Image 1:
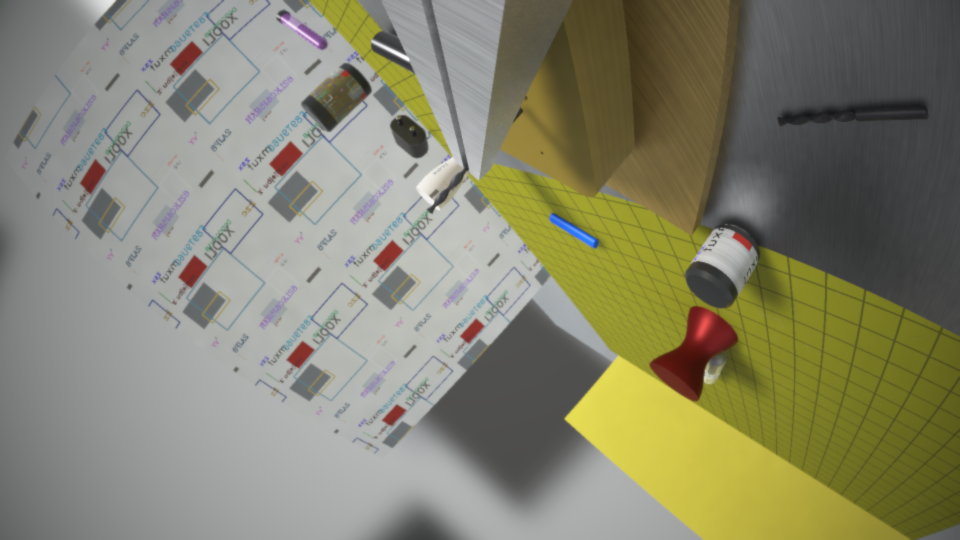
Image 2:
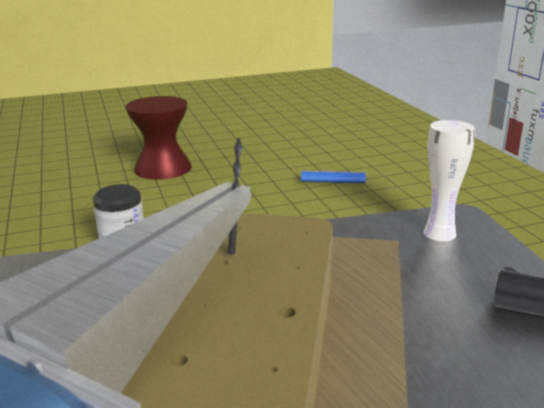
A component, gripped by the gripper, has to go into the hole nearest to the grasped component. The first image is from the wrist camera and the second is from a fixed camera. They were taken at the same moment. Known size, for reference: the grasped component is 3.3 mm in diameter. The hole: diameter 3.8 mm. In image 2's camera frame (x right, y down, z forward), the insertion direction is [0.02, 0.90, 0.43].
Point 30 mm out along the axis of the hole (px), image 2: [219, 198]
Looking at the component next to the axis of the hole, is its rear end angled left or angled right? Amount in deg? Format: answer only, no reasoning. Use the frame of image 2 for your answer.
Right, 6°
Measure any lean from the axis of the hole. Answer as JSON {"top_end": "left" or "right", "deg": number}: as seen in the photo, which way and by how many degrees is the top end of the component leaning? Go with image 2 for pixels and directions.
{"top_end": "right", "deg": 6}
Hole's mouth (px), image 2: [223, 262]
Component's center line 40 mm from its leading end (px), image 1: [447, 190]
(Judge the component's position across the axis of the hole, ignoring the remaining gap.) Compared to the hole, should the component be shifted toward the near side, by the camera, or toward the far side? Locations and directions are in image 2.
Toward the near side, 5 mm.
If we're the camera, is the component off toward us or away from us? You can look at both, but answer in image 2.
away from us
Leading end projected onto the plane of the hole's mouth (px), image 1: [522, 105]
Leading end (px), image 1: [520, 108]
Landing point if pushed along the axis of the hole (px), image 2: [231, 256]
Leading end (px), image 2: [231, 253]
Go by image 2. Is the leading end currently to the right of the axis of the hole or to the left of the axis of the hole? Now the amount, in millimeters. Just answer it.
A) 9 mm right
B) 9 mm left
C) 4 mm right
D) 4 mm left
C
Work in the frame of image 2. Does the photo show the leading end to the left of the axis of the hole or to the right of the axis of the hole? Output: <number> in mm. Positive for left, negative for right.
-4
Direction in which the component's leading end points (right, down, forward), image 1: [0.65, -0.76, -0.07]
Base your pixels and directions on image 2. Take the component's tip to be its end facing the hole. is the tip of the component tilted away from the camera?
no
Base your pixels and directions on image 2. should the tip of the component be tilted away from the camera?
yes
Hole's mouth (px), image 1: [523, 97]
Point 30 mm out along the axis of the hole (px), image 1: [465, 153]
